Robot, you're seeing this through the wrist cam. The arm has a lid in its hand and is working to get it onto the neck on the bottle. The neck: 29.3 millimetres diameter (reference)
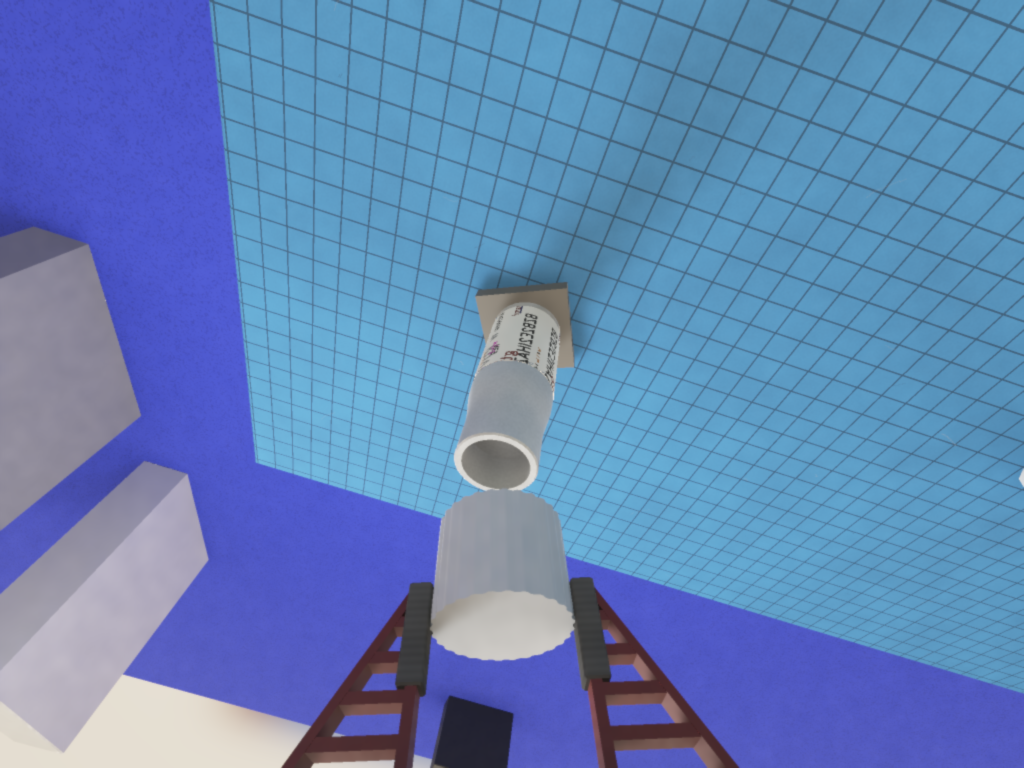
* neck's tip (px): (495, 465)
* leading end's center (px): (500, 528)
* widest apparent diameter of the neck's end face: 82 px
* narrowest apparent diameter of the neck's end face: 56 px
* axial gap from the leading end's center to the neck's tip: 24.0 mm
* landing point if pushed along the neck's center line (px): (512, 469)

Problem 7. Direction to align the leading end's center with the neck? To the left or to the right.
left

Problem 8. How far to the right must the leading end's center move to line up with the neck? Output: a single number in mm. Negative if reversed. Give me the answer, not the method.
-5.7

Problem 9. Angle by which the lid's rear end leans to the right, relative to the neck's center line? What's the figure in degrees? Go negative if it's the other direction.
10

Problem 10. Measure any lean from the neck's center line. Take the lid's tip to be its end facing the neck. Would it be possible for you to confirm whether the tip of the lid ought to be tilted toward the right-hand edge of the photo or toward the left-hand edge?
It ought to be tilted toward the right-hand edge.
